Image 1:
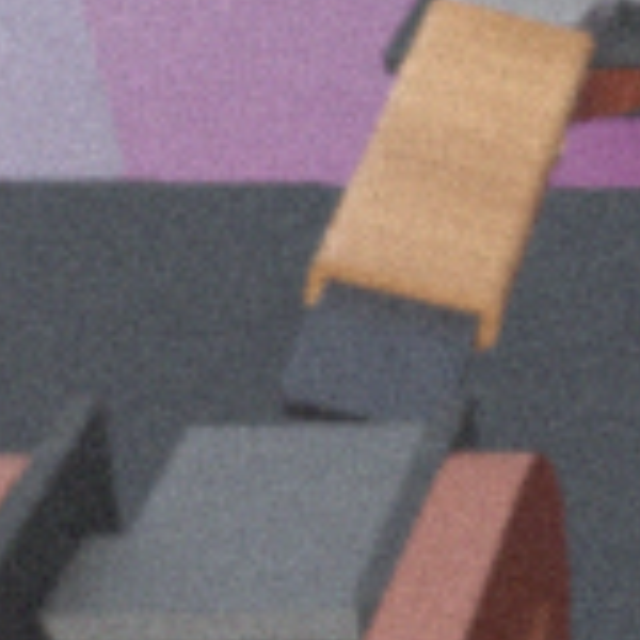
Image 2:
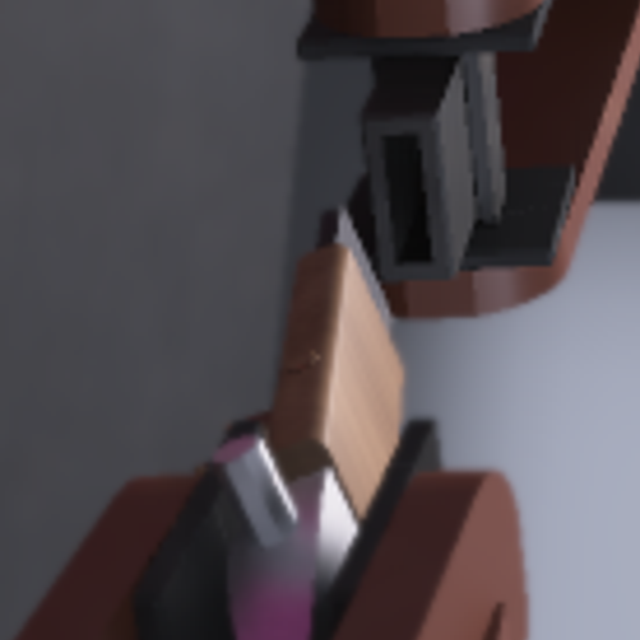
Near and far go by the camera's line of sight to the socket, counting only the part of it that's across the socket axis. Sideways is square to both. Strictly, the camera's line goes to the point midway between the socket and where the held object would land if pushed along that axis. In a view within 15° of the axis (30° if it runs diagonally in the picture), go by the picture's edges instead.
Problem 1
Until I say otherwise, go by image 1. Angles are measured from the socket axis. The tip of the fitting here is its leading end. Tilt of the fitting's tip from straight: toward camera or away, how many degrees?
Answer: Away, 7.7°
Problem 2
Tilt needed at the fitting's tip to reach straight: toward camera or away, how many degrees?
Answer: Toward, 7.7°
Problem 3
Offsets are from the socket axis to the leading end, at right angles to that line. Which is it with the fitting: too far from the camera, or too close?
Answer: Too far from the camera, 2.6 mm.
